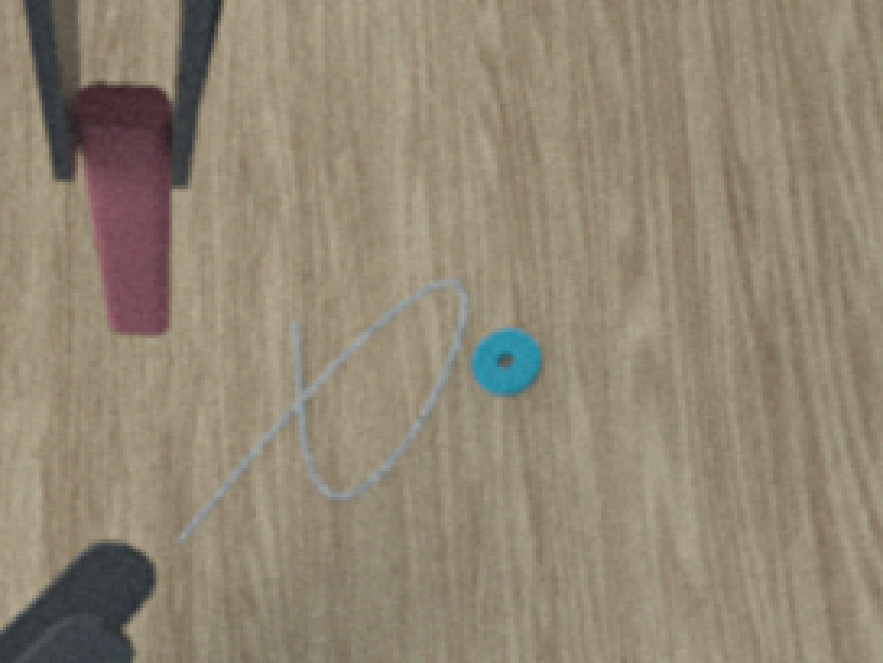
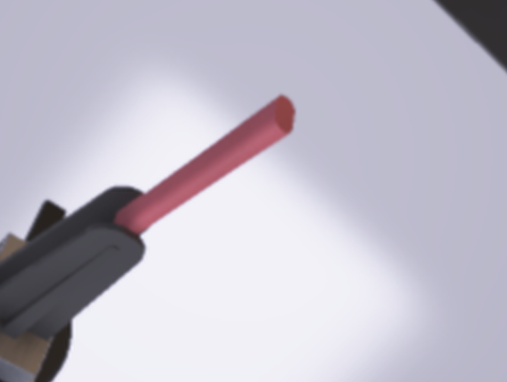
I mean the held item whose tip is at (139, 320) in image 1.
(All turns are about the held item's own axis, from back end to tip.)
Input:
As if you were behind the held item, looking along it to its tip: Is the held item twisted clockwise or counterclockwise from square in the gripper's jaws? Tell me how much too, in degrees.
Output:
clockwise, 1.2°
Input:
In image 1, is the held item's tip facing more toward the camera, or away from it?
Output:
away
